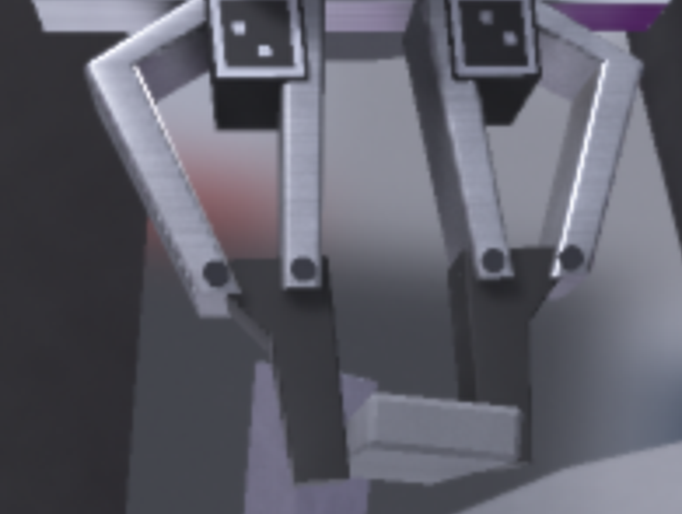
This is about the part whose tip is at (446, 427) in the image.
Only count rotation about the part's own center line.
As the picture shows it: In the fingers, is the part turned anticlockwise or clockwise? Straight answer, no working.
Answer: clockwise

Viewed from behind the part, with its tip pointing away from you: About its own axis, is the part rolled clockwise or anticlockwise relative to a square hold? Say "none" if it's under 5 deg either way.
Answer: anticlockwise

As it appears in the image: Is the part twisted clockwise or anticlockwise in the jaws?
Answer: clockwise

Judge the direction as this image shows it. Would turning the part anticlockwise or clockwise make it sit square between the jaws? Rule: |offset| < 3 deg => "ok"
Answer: anticlockwise
